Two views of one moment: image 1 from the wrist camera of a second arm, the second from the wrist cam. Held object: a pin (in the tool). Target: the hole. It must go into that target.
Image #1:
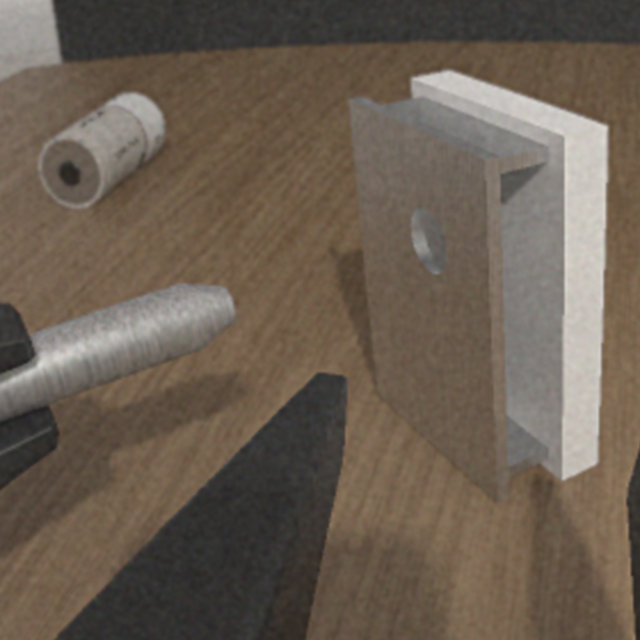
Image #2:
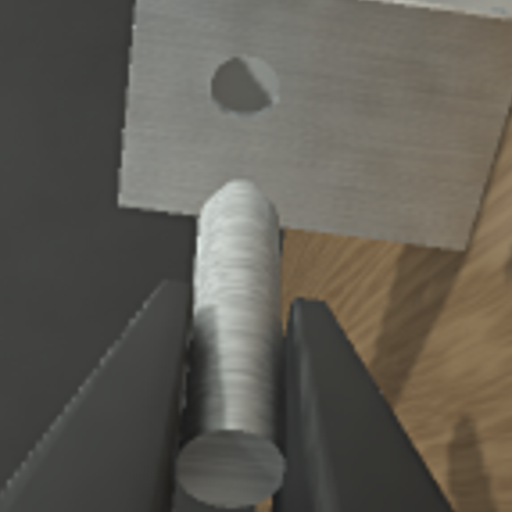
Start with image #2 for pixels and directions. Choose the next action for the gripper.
It's lined up and straight, so guide it straight in.

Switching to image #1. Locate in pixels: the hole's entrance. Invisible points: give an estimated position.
(428, 240)

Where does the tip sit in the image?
(228, 304)

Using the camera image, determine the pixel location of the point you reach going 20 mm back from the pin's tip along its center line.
(129, 337)

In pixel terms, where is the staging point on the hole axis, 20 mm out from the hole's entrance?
(342, 267)

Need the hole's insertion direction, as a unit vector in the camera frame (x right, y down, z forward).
[0.81, -0.32, 0.49]

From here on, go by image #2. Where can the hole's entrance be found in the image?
(245, 88)

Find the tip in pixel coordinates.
(240, 197)

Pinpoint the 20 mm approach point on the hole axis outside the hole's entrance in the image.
(243, 133)

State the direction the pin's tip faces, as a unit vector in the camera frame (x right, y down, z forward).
[0.01, -0.56, 0.83]

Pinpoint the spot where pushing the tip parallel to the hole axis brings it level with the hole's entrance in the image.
(245, 88)

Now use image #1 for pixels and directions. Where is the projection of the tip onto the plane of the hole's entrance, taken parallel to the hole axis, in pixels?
(428, 240)
